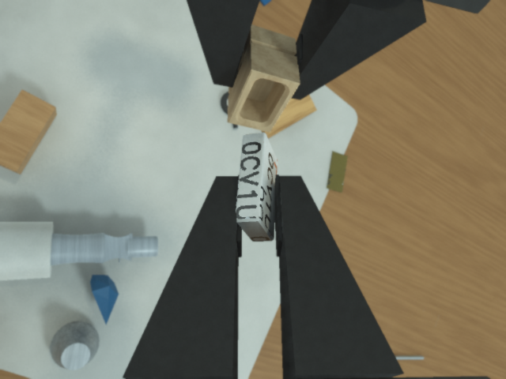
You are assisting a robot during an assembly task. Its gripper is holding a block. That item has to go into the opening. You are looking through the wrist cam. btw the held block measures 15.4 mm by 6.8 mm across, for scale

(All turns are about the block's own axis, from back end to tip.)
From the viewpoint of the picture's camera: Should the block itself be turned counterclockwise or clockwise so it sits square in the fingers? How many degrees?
clockwise, 17°
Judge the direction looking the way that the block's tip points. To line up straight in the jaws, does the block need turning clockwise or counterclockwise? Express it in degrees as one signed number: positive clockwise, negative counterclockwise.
+17
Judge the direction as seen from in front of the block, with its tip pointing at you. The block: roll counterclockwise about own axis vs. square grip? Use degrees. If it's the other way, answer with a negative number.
-17
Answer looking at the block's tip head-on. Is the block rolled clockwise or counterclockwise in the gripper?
clockwise
